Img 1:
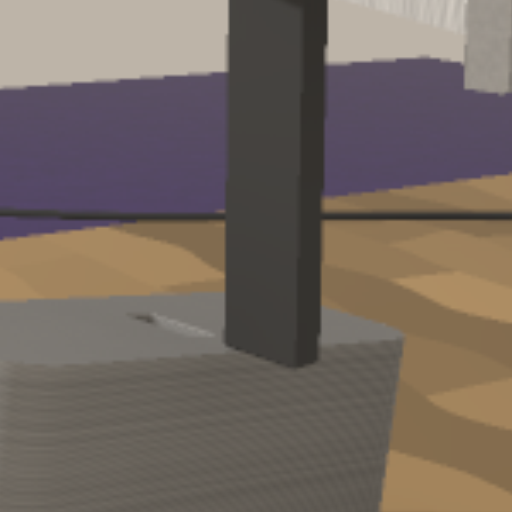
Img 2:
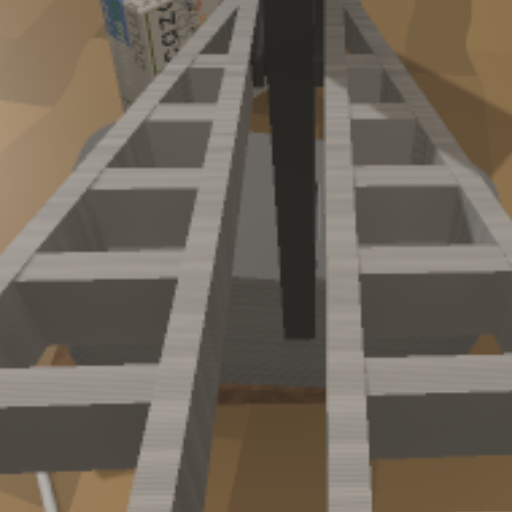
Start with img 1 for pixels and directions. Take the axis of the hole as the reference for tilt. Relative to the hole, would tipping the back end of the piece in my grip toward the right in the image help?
Yes
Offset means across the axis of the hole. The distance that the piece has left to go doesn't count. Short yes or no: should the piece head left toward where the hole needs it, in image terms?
Yes
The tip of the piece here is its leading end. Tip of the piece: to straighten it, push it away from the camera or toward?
Toward
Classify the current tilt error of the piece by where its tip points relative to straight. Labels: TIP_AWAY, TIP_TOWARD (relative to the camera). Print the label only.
TIP_AWAY
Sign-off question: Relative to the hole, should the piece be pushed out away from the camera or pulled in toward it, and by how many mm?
Out away from the camera, 16.6 mm
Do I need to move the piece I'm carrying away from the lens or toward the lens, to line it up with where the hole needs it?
I need to move it away from the lens.
